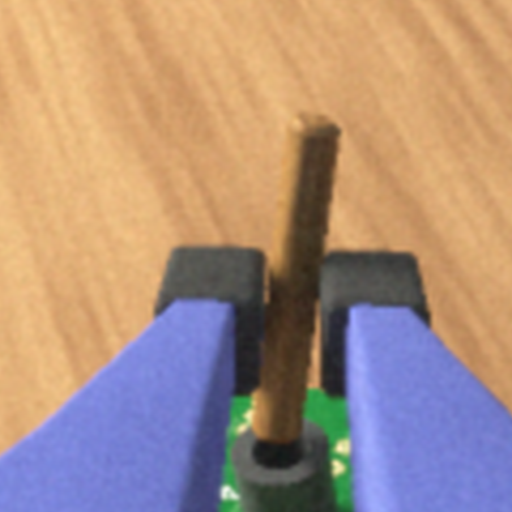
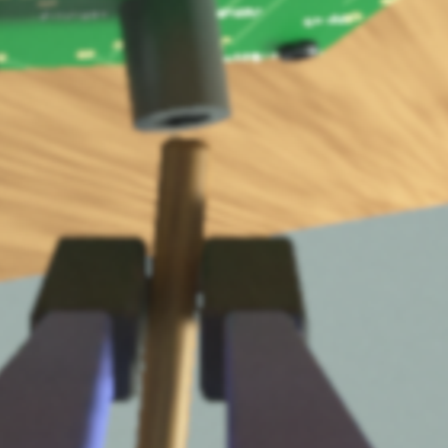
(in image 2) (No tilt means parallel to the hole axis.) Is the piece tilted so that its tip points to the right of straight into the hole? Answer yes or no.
yes
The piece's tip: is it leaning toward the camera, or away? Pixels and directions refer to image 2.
toward
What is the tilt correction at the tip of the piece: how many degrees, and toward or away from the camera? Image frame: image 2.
17° away from the camera
